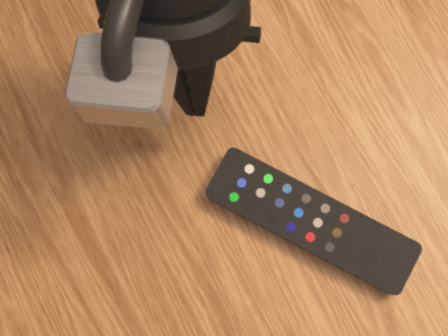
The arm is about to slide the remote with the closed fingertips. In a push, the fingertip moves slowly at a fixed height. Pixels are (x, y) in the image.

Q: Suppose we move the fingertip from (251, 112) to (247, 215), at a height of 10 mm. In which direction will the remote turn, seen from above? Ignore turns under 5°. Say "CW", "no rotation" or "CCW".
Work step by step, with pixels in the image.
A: In the image, it goes mostly down.
The center of mass is at (312, 221).
The push's line passes left of the center of mass.
Pushing down, left of the center of mass, turns it counterclockwise.
Answer: CCW
